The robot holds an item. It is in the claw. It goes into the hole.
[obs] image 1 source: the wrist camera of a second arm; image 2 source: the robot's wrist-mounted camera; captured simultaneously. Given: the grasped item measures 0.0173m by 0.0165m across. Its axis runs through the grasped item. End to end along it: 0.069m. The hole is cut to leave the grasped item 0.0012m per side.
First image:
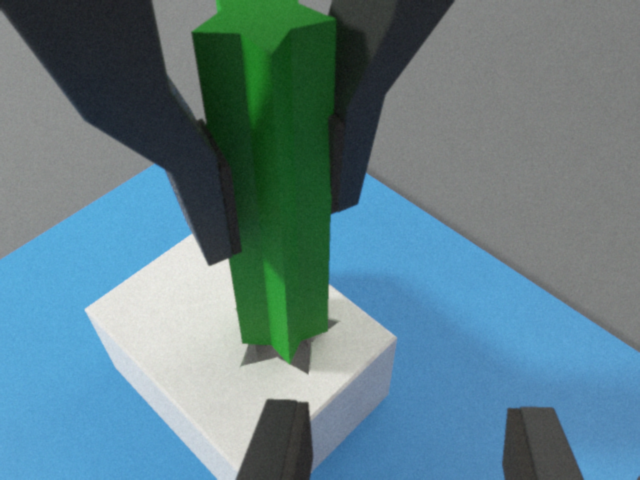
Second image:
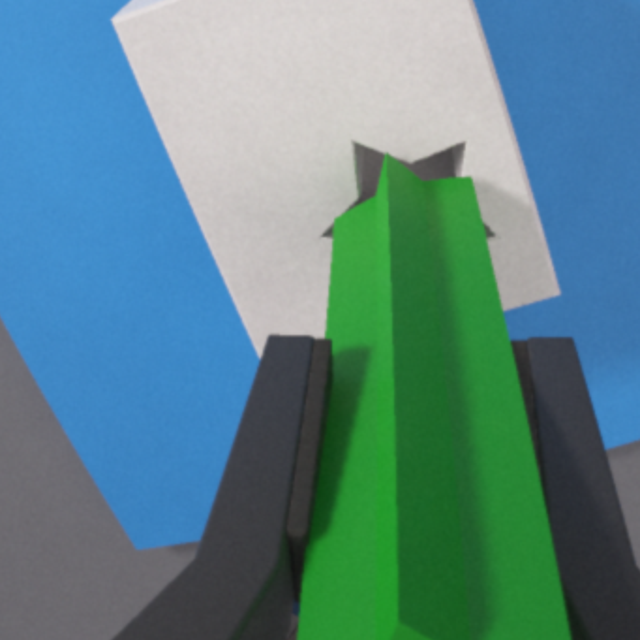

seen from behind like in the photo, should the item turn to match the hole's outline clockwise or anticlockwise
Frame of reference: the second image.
anticlockwise

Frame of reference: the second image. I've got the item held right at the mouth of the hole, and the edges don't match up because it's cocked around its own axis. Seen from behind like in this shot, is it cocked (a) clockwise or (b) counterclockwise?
a
